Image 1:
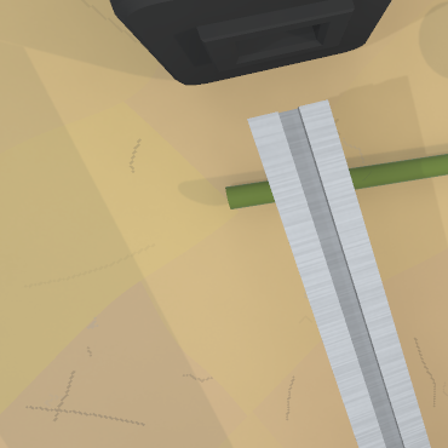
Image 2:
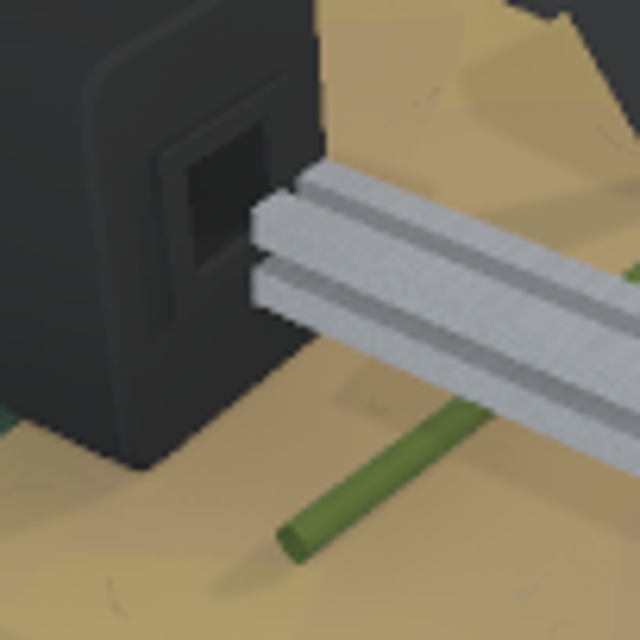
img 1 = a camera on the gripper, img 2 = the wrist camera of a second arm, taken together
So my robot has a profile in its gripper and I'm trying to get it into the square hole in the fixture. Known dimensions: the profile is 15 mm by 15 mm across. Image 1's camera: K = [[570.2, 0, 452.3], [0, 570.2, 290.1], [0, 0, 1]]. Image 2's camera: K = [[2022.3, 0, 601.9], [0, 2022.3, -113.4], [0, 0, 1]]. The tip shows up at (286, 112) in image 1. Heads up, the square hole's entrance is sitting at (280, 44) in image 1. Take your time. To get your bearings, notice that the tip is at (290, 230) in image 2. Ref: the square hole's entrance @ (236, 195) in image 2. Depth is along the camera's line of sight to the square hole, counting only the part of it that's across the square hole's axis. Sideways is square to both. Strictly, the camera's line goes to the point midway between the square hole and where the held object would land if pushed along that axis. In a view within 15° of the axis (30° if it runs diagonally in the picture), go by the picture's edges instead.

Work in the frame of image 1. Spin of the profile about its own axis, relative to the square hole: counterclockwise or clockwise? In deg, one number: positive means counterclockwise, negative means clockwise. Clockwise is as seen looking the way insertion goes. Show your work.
Across its tip, its midline runs from (248, 121) to (323, 103)
Matched to the square hole, that would run from (248, 121) to (323, 103)
So it's rolled about 0°
So: 0
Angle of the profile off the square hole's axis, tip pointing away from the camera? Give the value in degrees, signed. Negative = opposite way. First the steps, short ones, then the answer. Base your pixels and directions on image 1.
Tip at (286, 112)
50 mm back along its center line: (359, 342)
If it were straight, that would be at (361, 345)
The difference has a component of 3.2 px away from the camera
At about 1.32 px/mm, that's 3.2 / 1.32 = 2.4 mm
Its back end leans asin(2.4 / 50) = 3° that way, so its tip points towards the camera
So: -3
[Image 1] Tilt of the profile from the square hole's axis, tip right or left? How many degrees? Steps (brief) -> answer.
Tip at (286, 112)
50 mm back along its center line: (359, 342)
If it were straight, that would be at (361, 345)
The difference has a component of 1.2 px left
At about 4.64 px/mm, that's 1.2 / 4.64 = 0.3 mm
Its back end leans asin(0.3 / 50) = 0° that way
So: 0 degrees
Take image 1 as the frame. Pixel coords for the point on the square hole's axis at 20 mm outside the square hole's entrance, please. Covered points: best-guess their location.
(313, 148)
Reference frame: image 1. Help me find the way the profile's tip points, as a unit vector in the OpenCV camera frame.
[-0.24, -0.93, -0.29]
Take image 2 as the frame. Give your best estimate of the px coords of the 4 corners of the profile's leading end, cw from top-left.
(252, 208), (325, 158), (326, 249), (255, 303)
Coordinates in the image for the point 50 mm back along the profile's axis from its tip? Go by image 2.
(604, 364)
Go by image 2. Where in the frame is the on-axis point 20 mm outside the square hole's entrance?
(349, 237)
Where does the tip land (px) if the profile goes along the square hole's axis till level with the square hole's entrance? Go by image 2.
(222, 204)
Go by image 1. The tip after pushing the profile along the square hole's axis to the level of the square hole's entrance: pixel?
(265, 47)
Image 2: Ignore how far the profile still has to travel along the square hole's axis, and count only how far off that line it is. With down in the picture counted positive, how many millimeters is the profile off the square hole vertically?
1.8 mm
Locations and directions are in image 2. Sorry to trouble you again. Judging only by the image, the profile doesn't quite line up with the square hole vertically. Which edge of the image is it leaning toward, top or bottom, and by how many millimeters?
Bottom, 1.8 mm
